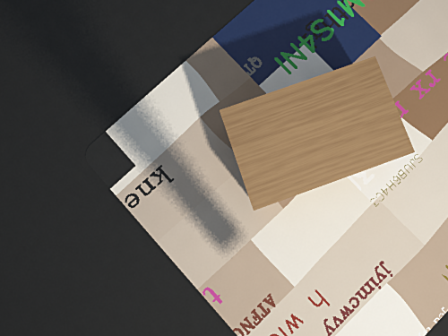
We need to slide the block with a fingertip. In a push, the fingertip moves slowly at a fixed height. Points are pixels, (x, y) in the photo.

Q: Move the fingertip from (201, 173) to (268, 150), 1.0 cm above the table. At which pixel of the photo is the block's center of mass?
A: (312, 135)

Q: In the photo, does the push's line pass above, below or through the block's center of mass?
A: Through it

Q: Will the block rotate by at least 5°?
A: No
